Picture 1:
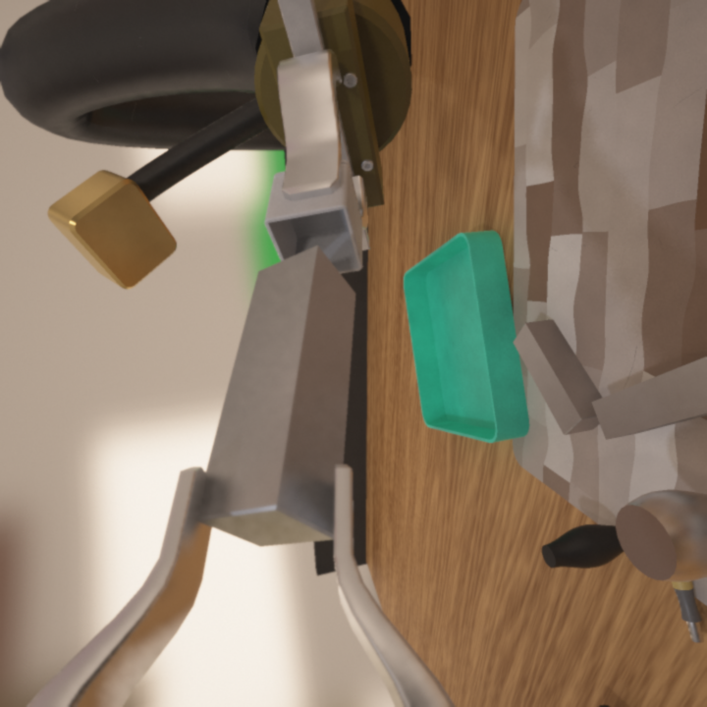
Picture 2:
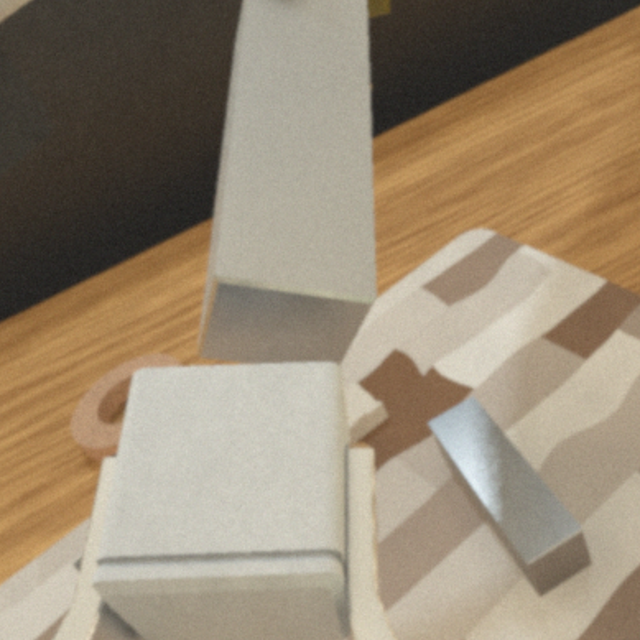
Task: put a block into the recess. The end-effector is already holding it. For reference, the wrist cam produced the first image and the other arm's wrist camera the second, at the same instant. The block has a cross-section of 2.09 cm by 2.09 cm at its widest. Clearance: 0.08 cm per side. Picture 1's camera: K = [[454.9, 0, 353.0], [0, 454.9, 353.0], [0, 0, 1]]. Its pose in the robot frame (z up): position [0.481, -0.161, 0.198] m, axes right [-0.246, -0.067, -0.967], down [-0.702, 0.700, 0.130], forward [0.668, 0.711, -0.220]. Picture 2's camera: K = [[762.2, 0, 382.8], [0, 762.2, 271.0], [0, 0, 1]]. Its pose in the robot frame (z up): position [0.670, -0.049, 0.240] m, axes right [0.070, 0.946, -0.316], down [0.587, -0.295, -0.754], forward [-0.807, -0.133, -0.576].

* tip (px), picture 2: (281, 332)

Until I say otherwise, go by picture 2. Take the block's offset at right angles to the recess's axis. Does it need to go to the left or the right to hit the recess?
left
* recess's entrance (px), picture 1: (315, 246)
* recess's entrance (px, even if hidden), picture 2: (251, 413)

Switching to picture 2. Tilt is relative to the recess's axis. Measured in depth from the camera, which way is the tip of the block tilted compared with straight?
Away from the camera

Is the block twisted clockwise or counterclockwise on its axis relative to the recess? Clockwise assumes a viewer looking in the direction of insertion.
counterclockwise

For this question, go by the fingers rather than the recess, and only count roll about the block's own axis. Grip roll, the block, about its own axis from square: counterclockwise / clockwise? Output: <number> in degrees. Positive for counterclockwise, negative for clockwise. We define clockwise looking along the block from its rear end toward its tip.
30
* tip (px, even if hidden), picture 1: (308, 281)

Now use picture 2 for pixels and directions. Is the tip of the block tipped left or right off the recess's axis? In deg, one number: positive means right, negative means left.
0
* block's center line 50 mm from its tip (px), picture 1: (283, 431)
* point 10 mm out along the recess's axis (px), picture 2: (257, 348)
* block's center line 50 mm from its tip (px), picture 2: (294, 86)
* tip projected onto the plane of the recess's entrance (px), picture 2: (277, 402)

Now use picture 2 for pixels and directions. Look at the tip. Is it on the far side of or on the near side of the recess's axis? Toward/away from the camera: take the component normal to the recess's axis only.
near side

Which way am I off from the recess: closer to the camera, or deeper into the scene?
Closer to the camera.
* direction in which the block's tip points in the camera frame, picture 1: [0.06, -0.80, 0.60]
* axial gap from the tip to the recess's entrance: 10.8 mm
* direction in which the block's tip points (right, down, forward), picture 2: [0.03, 0.81, -0.58]
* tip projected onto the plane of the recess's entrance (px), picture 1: (310, 257)
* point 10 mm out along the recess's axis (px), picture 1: (313, 268)

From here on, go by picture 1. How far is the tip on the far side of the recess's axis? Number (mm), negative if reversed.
4.4

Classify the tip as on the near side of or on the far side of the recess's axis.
far side
